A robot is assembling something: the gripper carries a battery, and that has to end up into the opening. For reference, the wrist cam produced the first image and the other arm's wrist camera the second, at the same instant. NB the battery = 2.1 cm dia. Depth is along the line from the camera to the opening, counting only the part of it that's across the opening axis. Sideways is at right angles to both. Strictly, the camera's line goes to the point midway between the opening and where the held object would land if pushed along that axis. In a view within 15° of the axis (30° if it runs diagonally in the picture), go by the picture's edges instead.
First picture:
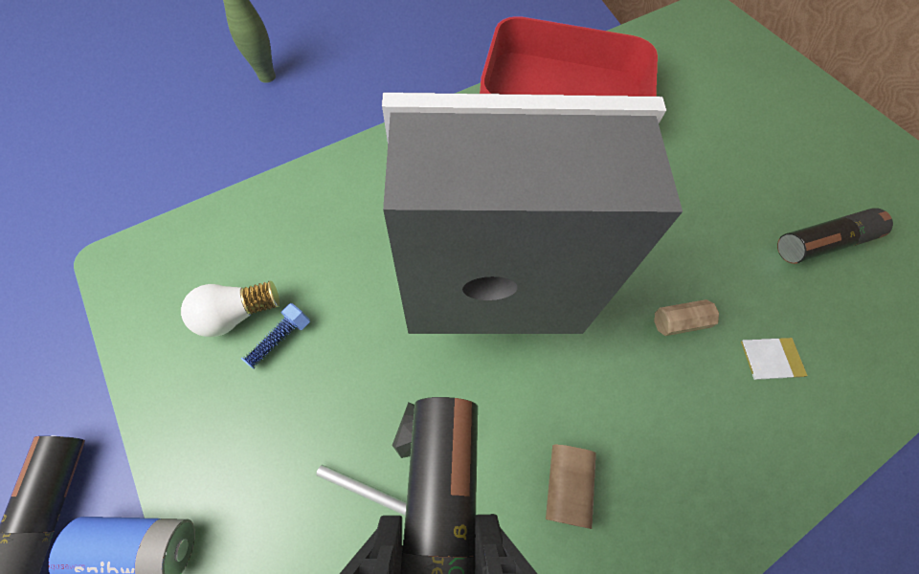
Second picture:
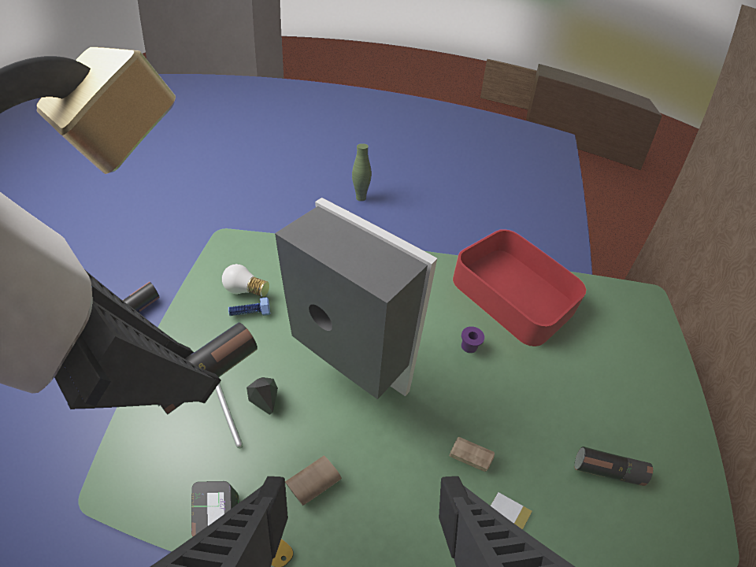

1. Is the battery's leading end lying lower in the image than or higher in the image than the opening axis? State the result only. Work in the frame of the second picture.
higher
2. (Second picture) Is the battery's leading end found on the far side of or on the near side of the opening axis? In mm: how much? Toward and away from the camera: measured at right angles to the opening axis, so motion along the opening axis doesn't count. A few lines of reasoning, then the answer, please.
The second picture: tip at (247, 336), opening at (320, 317)
The first picture: tip at (446, 404), opening at (489, 289)
Let g be the gap along the axis, d the offset away from the second picture's camera, and s the offset downward in the second picture
s ≈ -20.5 mm
In the second picture it looks 42.7 mm out along the axis: 0.9 g + 0.43 d + 0.02 s = 42.7
In the first picture it looks -16.1 mm across the axis (right is positive): -0.65 d + 0.76 s = -16.1
Solving: g = 47.5 mm, d = 0.8 mm
So: far side, 0.8 mm
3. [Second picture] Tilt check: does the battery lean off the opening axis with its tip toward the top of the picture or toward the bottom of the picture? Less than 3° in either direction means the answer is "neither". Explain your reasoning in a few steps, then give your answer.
Tip at (247, 336)
30 mm back along its center line: (209, 362)
If it were straight, that would be at (211, 365)
The difference has a component of 3.1 px toward the top of the picture
At about 1.66 px/mm, that's 3.1 / 1.66 = 1.9 mm
Its tail end leans asin(1.9 / 30) = 4° that way, so its tip points toward the bottom of the picture
So: down
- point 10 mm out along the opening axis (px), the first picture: (491, 312)
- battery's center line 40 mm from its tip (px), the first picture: (439, 542)
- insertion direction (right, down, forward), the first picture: [-0.01, -0.90, 0.44]
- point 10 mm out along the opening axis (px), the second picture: (310, 326)
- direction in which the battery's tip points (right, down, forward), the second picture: [0.66, -0.49, 0.57]
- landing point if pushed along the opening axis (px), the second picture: (300, 294)
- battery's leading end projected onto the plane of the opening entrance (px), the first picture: (446, 276)
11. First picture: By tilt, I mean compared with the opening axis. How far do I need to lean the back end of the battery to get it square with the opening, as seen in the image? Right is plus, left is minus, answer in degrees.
3°
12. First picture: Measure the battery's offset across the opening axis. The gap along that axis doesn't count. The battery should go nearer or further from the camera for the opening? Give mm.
Further, 11.9 mm.
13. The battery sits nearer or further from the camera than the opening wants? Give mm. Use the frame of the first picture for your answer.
Nearer, 11.9 mm.
